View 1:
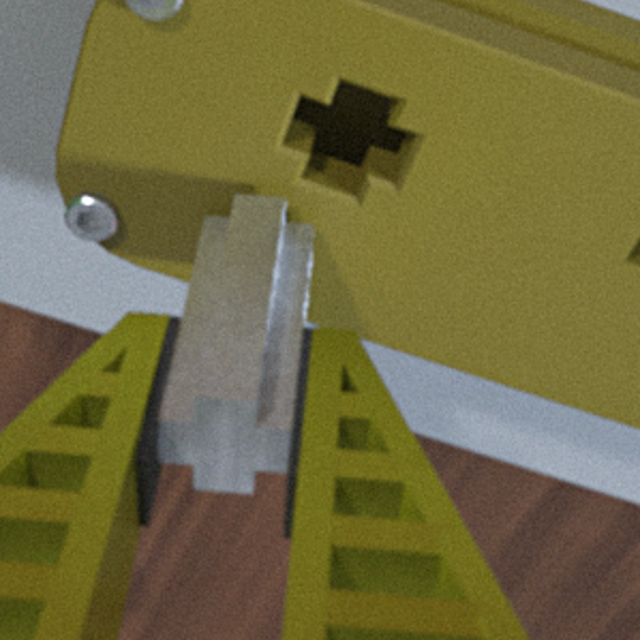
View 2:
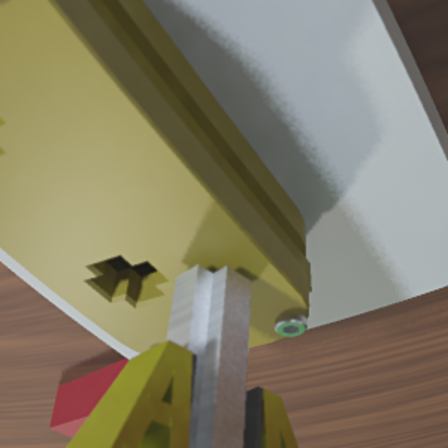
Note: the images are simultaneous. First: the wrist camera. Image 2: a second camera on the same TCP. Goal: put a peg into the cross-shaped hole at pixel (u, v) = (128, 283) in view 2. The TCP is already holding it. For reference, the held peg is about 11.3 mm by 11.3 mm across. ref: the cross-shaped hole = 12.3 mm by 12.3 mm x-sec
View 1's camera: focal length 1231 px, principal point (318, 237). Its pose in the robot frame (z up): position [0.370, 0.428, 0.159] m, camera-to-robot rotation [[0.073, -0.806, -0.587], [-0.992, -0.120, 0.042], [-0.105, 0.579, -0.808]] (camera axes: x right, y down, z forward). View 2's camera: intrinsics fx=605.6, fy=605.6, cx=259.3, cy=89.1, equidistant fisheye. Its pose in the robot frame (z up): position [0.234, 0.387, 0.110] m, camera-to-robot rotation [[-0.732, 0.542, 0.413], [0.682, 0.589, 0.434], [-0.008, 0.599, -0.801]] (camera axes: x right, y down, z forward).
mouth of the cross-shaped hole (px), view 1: (347, 143)
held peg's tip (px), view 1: (258, 240)
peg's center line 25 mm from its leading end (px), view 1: (230, 408)
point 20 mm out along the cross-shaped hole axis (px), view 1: (328, 263)
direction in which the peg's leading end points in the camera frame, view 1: [0.06, -0.59, 0.80]
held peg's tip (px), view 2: (213, 288)
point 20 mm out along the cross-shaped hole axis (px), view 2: (109, 392)
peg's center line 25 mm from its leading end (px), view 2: (199, 433)
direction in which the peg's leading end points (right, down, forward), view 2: [0.03, -0.57, 0.82]
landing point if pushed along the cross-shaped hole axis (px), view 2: (214, 279)
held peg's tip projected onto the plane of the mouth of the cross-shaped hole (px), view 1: (261, 230)

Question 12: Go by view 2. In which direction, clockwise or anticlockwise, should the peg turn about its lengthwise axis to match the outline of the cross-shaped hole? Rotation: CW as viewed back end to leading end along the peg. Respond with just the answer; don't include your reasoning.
clockwise

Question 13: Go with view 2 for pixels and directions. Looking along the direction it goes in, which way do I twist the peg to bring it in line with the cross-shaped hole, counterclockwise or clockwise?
Twist it 15° clockwise.

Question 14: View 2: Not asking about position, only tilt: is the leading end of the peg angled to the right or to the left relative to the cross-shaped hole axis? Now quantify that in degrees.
right, 2 degrees

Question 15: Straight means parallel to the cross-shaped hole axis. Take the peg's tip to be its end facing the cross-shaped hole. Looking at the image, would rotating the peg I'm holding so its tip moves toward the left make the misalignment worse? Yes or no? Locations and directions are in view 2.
No

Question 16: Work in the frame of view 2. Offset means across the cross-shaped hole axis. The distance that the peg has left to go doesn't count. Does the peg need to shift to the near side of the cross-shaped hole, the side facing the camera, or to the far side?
far

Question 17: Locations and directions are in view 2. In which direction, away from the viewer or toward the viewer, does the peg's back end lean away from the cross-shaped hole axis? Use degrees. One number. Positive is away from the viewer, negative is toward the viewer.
-2

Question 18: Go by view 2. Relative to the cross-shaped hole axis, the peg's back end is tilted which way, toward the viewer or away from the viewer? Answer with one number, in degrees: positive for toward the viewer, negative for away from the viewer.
2

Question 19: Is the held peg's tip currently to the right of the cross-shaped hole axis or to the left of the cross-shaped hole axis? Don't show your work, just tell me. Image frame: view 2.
right

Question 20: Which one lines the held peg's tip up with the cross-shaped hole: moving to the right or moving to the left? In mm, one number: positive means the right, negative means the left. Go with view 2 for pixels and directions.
-13.7

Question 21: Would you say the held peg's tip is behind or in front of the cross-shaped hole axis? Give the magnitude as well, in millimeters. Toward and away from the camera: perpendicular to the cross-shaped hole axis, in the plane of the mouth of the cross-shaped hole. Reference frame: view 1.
behind, 12.7 mm

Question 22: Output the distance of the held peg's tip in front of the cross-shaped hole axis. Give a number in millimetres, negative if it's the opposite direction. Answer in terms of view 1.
-12.7
